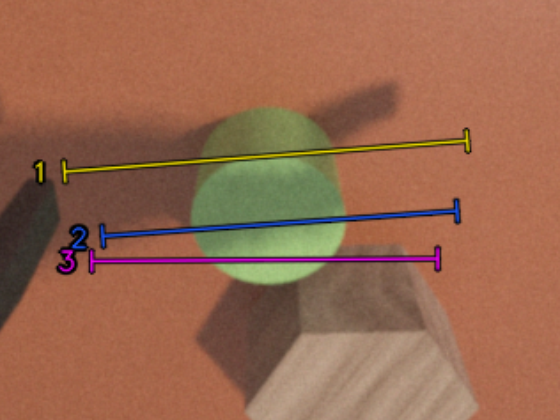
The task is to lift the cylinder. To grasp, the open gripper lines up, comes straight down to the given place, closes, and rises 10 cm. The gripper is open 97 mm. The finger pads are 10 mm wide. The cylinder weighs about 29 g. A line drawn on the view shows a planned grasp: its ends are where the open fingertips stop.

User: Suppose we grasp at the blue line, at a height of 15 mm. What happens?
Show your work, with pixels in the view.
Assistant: Open fingertips: [102, 236] and [457, 211]
Way in: clear.
The fingers overlap it by 12 mm from their tips.
Width at the pads: 36 mm
Once gripped, the pads press on it about 20° from head-on.
Weight: about 29 g
Center of mass: [268, 193], 9 mm horizontally from the middle of where it's gripped
The pads can hold that.
Answer: It's held firmly, and lifts cleanly.
